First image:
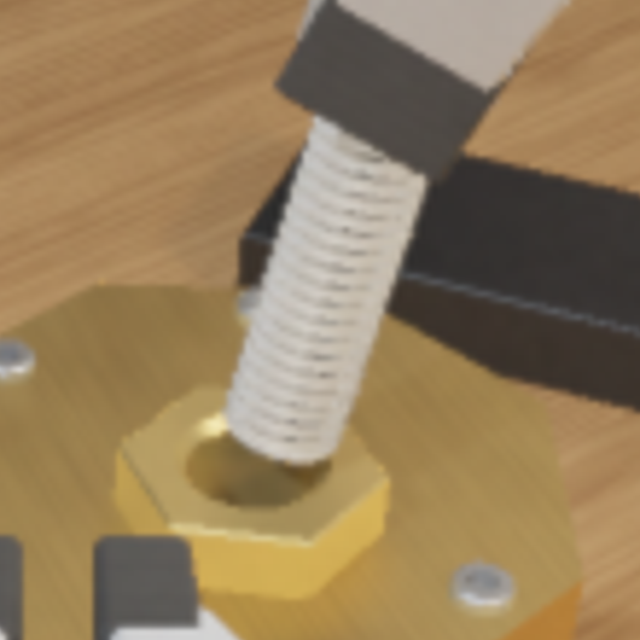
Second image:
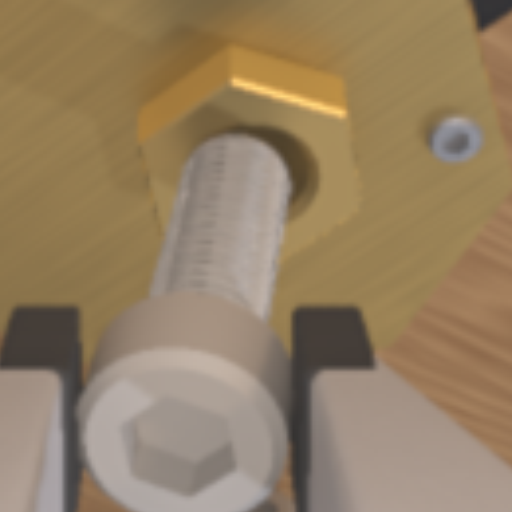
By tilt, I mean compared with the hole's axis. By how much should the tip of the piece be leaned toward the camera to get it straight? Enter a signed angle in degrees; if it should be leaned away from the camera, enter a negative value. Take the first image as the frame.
-5°
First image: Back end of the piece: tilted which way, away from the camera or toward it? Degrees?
Away from the camera, 5°
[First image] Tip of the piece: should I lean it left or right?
Right.
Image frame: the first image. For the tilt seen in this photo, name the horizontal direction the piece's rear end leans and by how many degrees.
Right, 11°
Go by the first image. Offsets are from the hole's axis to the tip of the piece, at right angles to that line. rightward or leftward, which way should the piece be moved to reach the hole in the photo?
leftward
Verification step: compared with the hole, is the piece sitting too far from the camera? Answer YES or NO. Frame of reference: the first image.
YES
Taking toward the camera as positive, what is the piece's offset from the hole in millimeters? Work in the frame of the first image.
-1.4 mm
